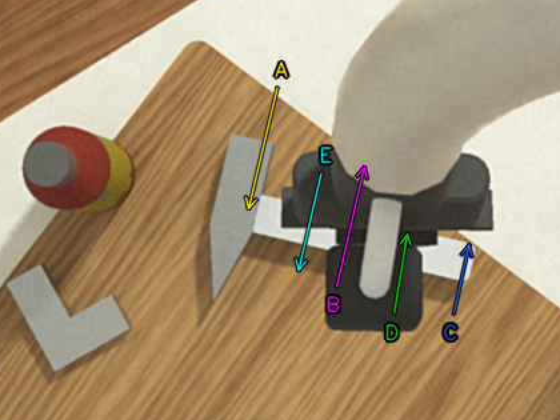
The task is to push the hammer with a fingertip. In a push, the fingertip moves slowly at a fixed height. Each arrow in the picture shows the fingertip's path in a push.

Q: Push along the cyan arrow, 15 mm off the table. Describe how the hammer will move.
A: It slides, and turns clockwise by about 45° (seen from above).
